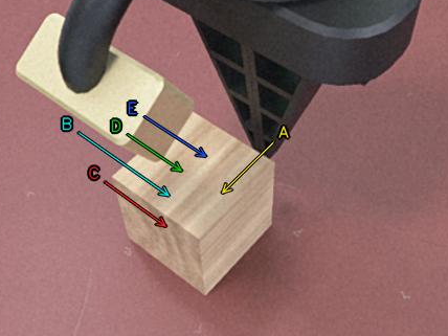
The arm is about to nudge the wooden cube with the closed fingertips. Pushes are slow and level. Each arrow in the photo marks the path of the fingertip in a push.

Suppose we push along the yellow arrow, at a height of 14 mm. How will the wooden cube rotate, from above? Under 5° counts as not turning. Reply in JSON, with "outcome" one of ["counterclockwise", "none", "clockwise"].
{"outcome": "none"}
